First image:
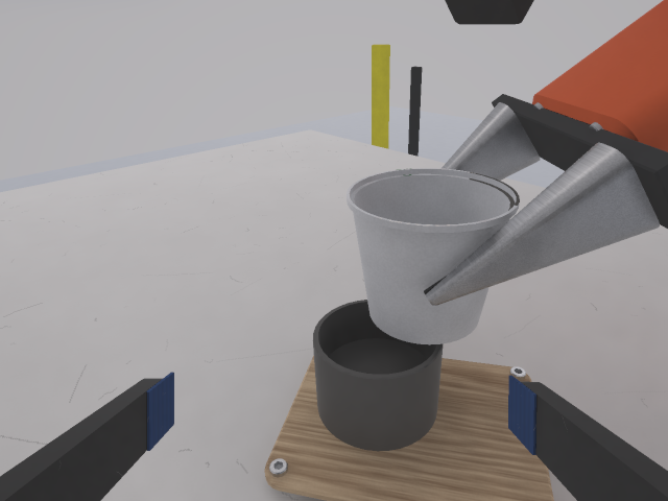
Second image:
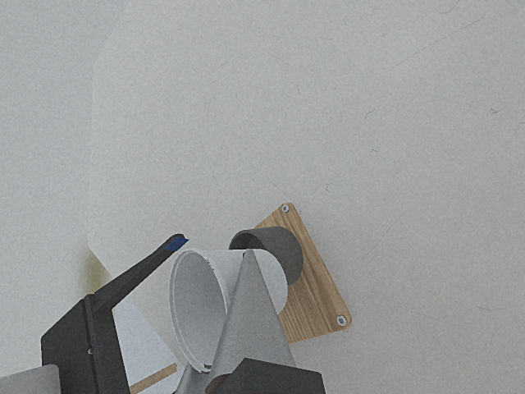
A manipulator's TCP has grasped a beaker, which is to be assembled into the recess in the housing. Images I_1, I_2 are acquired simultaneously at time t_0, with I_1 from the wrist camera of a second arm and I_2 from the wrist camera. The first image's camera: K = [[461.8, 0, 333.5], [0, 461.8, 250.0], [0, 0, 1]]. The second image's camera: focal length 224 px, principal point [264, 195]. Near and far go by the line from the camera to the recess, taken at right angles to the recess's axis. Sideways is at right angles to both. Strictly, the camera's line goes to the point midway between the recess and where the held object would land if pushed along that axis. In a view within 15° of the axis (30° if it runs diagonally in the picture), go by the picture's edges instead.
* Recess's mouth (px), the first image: [377, 333]
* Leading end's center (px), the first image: [423, 310]
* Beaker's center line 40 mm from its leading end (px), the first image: [429, 210]
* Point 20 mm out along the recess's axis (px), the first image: [377, 286]
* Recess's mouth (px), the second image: [247, 263]
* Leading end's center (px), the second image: [262, 281]
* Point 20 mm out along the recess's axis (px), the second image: [223, 270]
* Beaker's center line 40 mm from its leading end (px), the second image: [205, 302]
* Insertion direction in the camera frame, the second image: [0.69, 0.02, 0.72]
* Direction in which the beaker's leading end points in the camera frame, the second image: [0.69, 0.02, 0.72]
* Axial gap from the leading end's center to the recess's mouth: 4 mm
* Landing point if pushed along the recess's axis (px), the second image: [266, 280]
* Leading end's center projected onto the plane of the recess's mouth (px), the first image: [422, 320]
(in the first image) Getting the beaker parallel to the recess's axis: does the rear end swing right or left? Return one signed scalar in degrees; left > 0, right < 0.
0.0
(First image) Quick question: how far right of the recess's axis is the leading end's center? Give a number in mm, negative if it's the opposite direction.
16
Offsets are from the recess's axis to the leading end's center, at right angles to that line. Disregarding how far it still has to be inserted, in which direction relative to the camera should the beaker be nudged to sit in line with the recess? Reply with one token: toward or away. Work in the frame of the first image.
toward
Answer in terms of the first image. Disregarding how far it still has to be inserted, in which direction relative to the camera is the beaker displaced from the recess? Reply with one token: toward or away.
away
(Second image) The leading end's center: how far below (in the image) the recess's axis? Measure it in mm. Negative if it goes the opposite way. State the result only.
13
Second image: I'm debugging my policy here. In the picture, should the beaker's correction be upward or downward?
Upward
